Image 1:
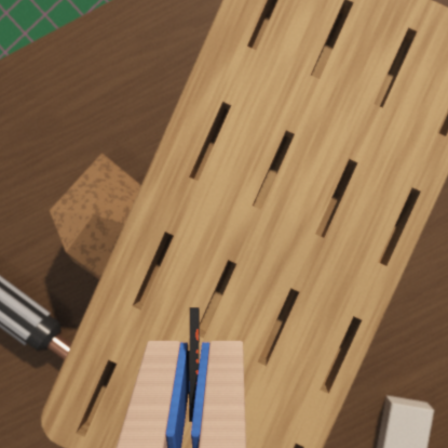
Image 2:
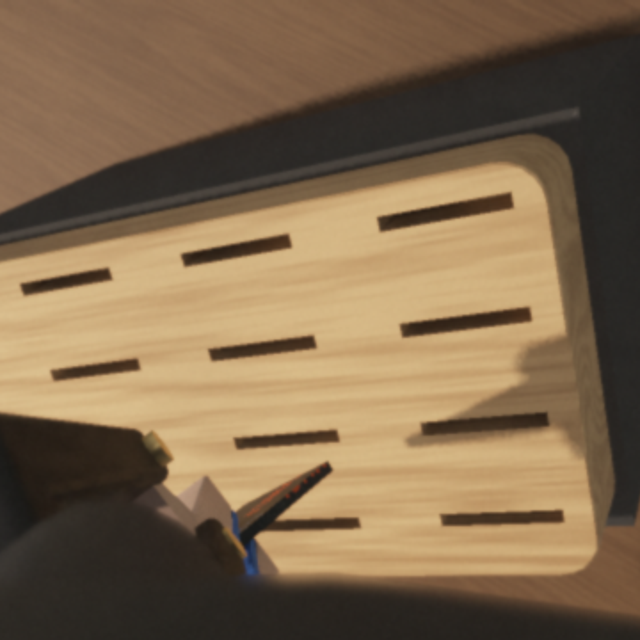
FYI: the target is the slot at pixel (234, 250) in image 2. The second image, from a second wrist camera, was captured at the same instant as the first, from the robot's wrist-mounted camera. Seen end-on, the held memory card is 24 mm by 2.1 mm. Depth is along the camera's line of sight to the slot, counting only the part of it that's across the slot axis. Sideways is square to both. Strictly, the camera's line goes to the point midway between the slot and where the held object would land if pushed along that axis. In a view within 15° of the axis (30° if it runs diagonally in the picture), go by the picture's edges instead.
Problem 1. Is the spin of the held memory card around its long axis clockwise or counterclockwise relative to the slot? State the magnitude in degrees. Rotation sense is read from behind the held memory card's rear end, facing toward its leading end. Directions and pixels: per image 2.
counterclockwise, 24 deg
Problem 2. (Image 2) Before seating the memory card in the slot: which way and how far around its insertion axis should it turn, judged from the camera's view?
clockwise 24°
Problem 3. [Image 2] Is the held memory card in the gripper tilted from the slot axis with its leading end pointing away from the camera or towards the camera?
towards
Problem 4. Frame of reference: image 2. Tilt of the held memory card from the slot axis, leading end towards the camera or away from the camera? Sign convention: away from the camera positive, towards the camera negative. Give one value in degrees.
-8
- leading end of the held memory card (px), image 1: (195, 356)
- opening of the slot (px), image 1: (340, 355)
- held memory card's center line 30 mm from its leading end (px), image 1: (194, 363)
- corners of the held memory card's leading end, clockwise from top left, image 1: (191, 310), (199, 310), (199, 402), (191, 403)
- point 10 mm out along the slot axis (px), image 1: (345, 362)
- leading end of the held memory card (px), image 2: (287, 487)
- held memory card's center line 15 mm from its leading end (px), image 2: (243, 524)
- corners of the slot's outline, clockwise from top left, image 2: (180, 253), (289, 233), (292, 248), (184, 267)
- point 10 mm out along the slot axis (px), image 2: (213, 265)
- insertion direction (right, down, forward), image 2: [0.42, -0.46, 0.78]
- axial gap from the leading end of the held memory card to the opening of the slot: 27.1 mm
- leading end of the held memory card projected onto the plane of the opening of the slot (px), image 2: (335, 427)
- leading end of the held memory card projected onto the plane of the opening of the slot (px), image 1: (205, 337)
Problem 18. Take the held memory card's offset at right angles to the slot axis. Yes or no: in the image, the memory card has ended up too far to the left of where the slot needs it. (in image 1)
Yes
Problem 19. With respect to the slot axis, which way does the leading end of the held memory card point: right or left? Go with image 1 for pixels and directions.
left
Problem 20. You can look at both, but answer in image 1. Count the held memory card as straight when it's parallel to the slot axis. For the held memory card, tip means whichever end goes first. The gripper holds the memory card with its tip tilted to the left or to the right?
The tip is tilted to the left.
